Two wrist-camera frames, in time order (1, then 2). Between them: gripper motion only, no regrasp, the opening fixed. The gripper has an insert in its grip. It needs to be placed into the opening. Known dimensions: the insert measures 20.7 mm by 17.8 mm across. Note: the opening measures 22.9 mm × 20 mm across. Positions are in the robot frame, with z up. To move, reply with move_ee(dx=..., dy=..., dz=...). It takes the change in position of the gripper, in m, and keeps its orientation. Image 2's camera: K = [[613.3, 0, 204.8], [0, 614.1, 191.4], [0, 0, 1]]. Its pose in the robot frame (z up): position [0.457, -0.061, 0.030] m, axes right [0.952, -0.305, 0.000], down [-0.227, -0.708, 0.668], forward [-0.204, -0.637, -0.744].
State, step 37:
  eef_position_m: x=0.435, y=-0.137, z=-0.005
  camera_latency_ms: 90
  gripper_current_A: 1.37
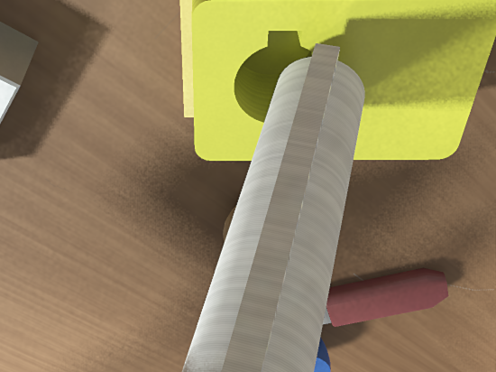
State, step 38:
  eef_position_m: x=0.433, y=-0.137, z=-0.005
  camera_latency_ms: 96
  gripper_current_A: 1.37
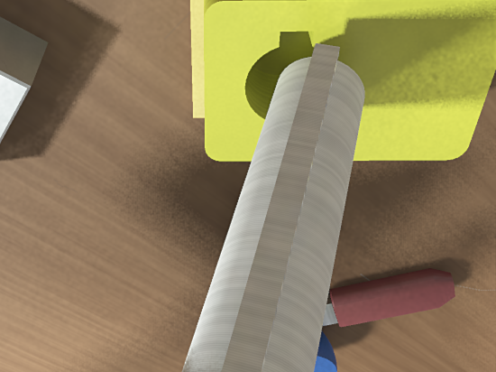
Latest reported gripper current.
1.37 A

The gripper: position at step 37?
x=0.435, y=-0.137, z=-0.005
